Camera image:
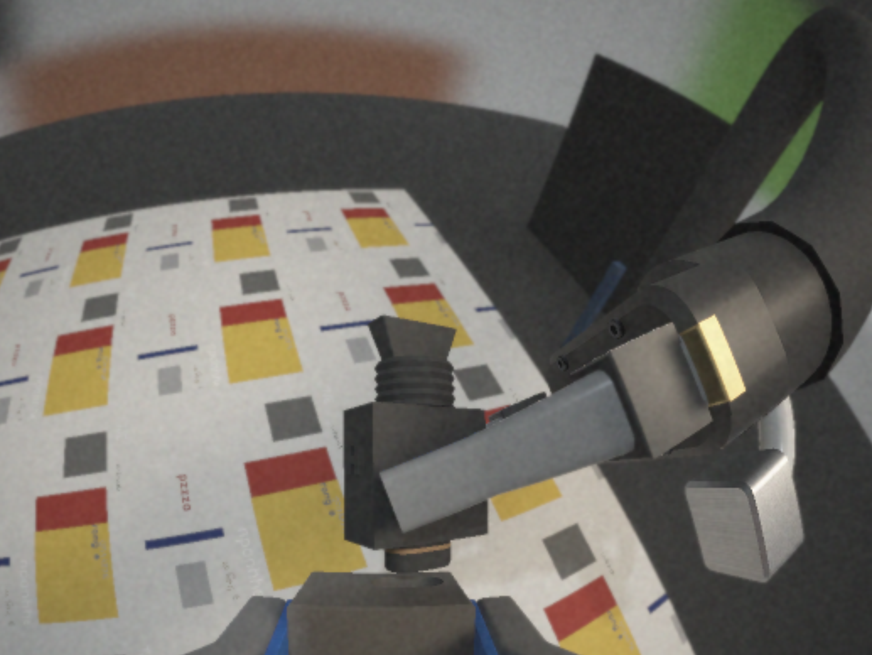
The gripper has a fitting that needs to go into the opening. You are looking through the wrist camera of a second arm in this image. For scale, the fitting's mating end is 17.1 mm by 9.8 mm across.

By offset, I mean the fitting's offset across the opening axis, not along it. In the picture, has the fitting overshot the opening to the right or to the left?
It has overshot to the right.

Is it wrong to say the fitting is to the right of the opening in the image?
No

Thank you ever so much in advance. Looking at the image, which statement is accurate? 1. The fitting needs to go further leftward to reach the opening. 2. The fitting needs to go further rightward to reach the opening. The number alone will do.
1
